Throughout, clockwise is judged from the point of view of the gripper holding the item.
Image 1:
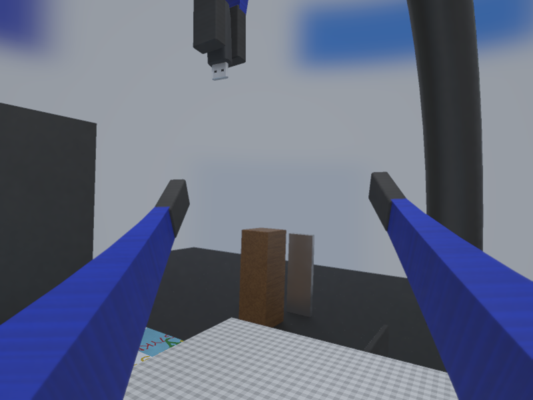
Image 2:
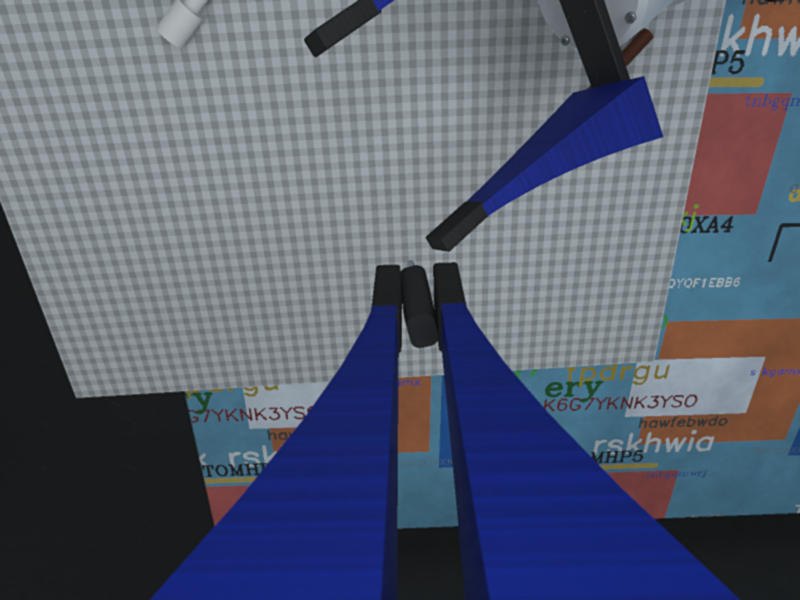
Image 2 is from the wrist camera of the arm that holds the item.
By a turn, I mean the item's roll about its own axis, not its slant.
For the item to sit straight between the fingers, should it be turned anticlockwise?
No
